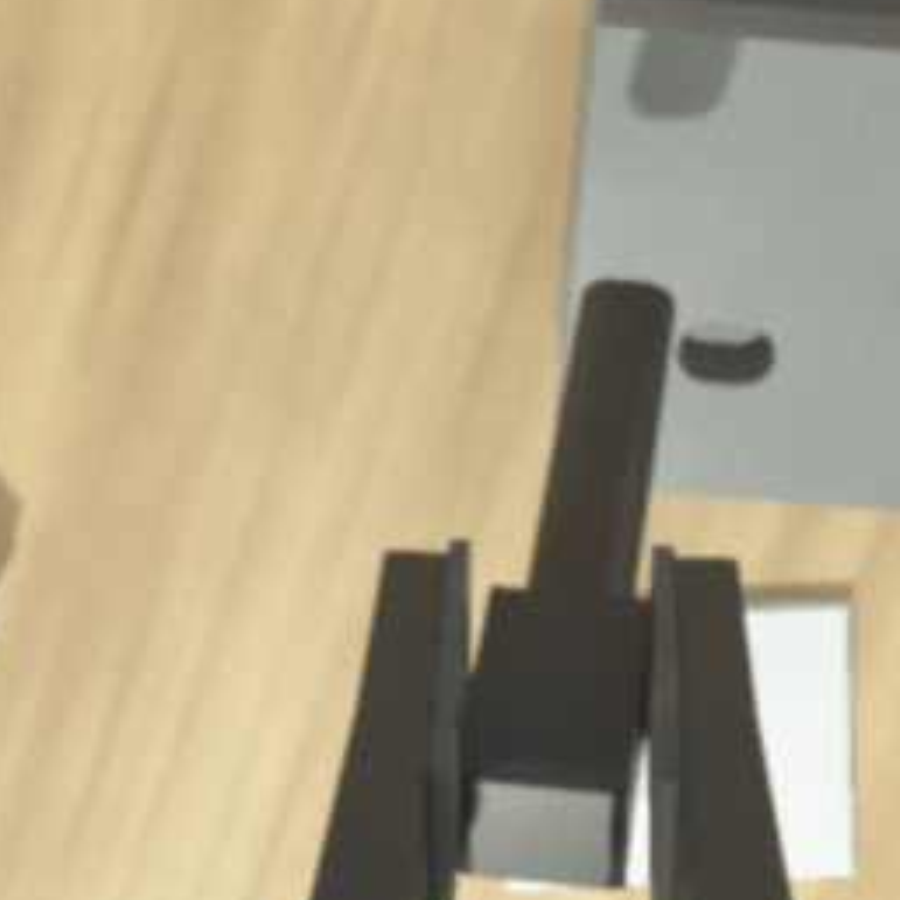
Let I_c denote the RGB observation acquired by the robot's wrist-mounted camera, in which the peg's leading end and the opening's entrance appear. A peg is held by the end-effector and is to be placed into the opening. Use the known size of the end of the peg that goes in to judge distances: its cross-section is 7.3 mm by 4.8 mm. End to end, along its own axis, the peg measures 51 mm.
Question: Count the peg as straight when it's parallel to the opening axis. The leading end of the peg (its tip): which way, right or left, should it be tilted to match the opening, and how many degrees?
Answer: Left, 6.7°
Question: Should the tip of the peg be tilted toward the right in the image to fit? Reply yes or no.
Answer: no
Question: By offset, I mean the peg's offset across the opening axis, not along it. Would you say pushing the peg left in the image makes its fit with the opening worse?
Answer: Yes
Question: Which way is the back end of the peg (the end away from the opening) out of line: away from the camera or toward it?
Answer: Away from the camera
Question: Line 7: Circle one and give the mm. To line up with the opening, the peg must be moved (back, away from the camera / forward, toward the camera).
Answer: Back, away from the camera, 12.3 mm
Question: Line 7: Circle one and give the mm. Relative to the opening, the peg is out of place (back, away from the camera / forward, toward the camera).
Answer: Forward, toward the camera, 12.3 mm
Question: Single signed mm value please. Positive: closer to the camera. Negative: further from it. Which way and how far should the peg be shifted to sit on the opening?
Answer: -12.3
